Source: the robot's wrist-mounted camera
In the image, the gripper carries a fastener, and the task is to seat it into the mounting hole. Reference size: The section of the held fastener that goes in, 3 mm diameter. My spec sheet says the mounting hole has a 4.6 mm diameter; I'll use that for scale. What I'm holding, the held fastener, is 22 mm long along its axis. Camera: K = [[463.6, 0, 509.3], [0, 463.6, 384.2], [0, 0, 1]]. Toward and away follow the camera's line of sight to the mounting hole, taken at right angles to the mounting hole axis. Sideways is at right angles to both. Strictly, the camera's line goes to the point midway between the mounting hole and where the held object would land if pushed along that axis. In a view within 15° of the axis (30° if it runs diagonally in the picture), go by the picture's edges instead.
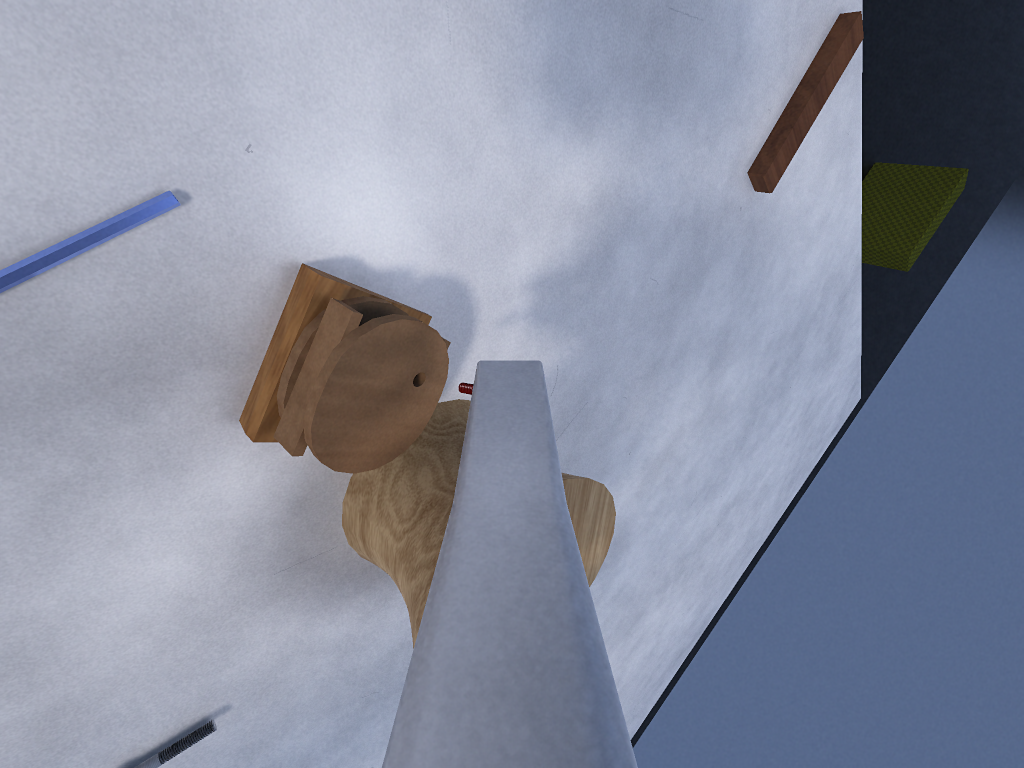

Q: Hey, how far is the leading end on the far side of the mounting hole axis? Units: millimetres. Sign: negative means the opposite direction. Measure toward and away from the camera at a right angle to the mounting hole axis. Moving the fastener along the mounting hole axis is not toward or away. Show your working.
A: Leading end at (462, 387), mounting hole at (419, 379)
Gap along the axis ≈ 10.8 mm
Pushed straight in, it lands at (436, 371)
Its miss has a component of 9.2 px to the far side
Scale that way ≈ 2.27 px/mm
Offset = 9.2 / 2.27 = 4.1 mm
Answer: 4.1
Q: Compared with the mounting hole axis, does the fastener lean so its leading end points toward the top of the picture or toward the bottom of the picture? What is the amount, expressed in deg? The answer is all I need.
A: 14° down
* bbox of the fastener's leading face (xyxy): [457, 382, 466, 392]
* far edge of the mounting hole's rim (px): (423, 382)
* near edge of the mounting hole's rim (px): (414, 376)
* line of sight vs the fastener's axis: 42°
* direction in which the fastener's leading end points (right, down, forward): [-0.73, -0.12, 0.67]
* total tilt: 21°
